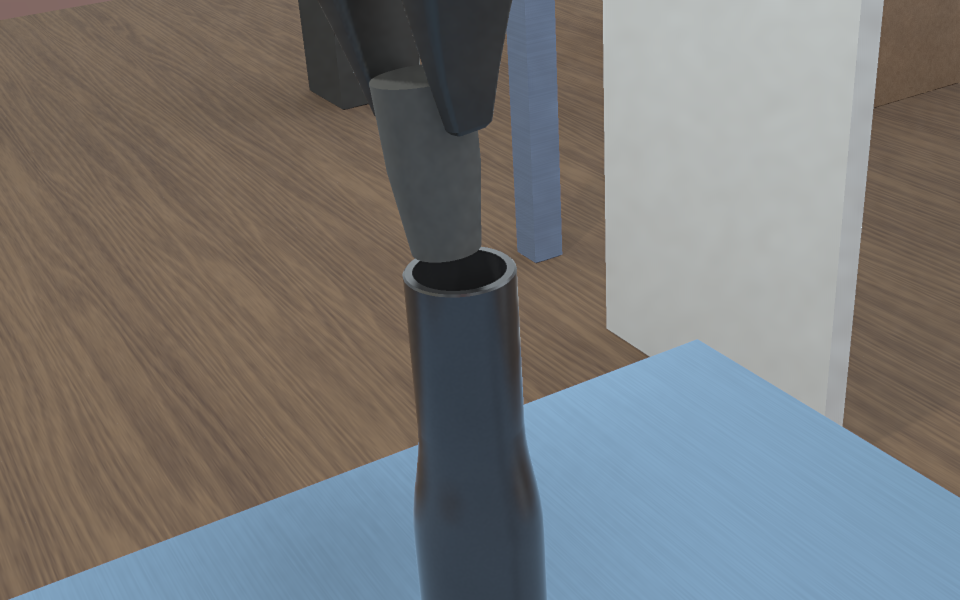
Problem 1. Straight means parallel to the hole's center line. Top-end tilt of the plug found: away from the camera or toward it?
The top end is tilted 4° away from the camera.
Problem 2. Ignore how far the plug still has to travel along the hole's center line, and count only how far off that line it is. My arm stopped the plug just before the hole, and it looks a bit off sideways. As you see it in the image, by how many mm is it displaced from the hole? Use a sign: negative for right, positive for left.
+2 mm
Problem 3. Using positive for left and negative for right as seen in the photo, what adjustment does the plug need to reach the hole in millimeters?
-2 mm
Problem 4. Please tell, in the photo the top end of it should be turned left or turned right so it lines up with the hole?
right
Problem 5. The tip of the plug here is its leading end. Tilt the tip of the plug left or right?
Left
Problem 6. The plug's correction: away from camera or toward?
Toward the camera.
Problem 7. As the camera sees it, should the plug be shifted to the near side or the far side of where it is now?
the near side
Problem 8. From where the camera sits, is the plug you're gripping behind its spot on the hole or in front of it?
Behind
